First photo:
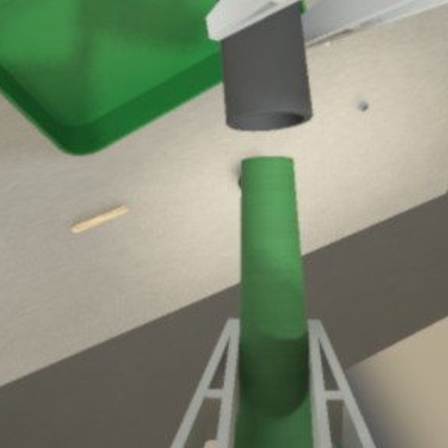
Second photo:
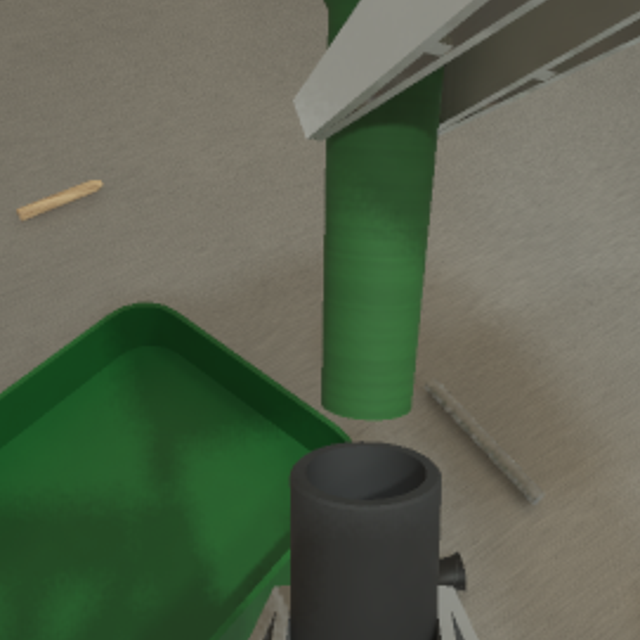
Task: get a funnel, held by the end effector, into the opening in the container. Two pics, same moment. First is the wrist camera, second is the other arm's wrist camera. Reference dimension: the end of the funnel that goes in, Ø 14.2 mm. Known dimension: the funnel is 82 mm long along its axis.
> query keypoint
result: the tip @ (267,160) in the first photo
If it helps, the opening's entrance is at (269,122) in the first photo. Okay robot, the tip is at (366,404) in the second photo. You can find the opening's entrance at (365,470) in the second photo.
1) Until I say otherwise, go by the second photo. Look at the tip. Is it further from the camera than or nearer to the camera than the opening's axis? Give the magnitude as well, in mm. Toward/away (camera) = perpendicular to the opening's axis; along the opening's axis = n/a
Further, 2 mm
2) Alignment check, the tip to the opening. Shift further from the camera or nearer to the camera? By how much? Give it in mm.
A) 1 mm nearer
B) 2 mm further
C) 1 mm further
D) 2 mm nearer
D
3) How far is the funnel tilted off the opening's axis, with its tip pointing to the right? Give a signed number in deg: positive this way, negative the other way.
-2.3
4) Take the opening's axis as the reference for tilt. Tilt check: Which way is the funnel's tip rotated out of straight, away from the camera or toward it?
The tip is rotated 2.5° toward the camera.
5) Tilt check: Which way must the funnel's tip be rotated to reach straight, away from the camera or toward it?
The tip must be rotated 2.5° away from the camera.
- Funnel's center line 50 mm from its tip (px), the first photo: (276,423)
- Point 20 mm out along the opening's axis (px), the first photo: (279,216)
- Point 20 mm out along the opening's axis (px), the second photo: (368,315)
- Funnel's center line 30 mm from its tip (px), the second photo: (380,163)
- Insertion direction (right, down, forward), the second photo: [-0.01, 0.98, 0.19]
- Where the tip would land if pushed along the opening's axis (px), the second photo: (365,464)
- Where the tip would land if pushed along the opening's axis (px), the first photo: (263,124)
